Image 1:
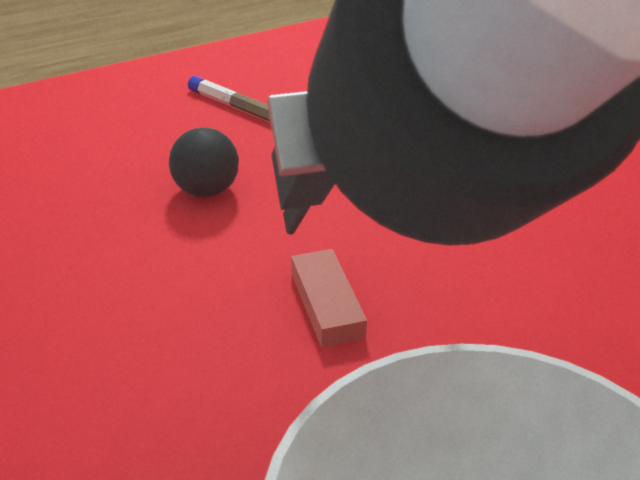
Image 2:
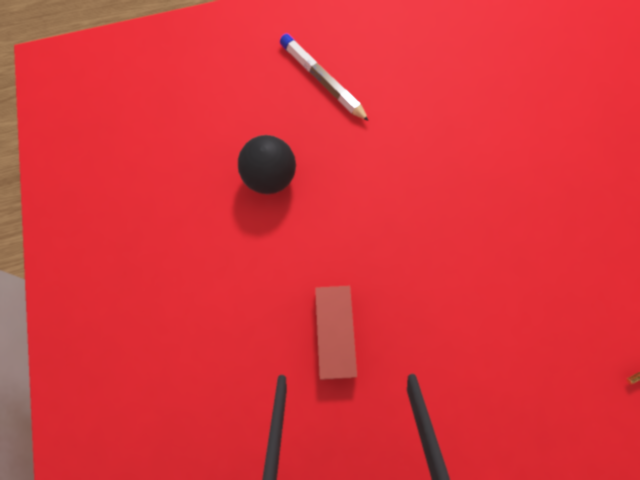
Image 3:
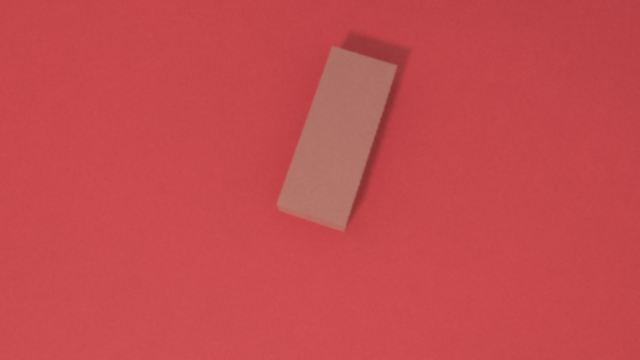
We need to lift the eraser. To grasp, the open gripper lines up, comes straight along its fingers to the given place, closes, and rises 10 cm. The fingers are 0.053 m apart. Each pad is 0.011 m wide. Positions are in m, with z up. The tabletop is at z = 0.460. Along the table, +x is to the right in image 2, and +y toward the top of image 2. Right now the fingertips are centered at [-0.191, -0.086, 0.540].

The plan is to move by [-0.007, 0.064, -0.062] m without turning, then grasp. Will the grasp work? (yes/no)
no

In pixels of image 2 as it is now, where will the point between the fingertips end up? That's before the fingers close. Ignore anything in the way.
[328, 278]

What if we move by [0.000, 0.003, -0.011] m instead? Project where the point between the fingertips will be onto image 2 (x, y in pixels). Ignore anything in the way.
[345, 376]

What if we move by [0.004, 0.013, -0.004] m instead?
[353, 353]
